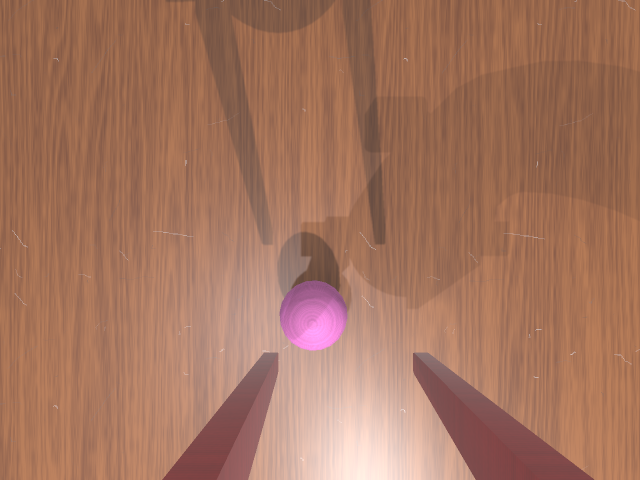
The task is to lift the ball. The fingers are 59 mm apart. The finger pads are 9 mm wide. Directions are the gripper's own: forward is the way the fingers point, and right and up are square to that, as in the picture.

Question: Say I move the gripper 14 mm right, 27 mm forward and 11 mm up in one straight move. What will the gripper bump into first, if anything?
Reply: The ball

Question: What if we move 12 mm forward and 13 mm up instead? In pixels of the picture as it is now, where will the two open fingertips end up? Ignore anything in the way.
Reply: (282, 324) and (405, 324)

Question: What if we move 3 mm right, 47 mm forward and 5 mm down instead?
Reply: (294, 336) and (392, 336)
